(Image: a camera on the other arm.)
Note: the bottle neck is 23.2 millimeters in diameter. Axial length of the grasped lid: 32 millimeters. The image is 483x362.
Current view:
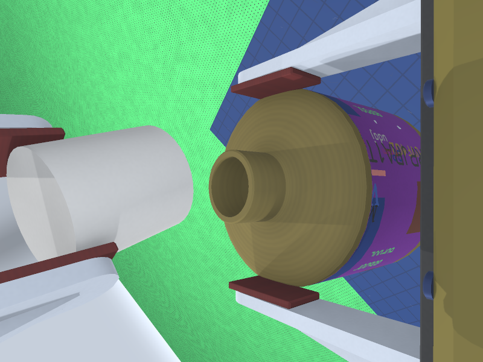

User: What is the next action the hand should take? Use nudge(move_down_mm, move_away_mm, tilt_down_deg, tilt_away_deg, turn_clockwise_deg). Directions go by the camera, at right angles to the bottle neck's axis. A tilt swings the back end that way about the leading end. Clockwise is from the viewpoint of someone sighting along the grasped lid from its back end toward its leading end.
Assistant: nudge(2.5, -2.7, -16, 12, 0)

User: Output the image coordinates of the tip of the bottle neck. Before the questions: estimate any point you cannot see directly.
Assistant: (228, 186)

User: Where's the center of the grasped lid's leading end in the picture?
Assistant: (156, 176)

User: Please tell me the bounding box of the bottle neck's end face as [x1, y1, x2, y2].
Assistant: [208, 151, 252, 222]

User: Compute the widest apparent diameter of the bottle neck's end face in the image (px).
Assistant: 71 px

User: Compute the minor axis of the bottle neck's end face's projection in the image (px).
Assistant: 43 px

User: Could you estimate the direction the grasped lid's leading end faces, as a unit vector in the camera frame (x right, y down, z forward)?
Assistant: [0.60, -0.25, 0.76]

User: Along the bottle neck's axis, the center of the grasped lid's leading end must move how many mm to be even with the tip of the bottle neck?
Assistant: 23.0 mm

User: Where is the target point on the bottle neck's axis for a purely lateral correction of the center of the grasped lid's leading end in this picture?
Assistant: (161, 185)

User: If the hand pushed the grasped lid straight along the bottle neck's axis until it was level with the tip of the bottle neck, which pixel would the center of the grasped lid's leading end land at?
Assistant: (223, 178)

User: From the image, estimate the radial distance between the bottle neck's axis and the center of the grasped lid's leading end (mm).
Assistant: 3.7 mm
